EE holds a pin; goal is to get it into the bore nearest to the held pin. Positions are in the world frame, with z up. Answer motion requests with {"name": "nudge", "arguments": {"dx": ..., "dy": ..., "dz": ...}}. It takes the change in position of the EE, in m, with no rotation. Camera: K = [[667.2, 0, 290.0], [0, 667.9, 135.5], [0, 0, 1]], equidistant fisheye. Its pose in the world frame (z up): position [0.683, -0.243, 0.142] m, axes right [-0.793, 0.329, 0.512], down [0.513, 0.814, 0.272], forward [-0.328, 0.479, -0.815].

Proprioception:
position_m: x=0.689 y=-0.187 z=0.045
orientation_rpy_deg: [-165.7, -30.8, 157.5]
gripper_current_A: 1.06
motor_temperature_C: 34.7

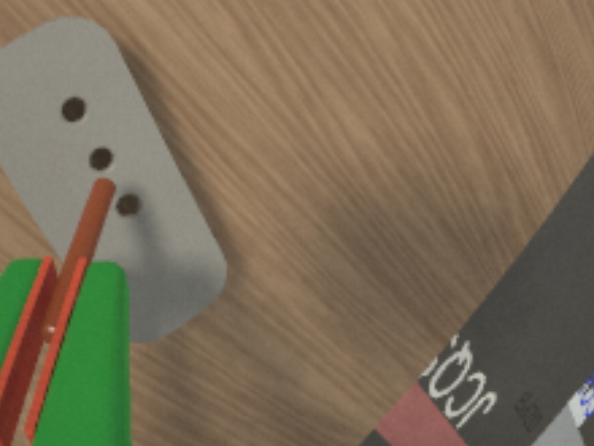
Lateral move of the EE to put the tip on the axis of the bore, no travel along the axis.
{"name": "nudge", "arguments": {"dx": -0.003, "dy": -0.001, "dz": 0.000}}
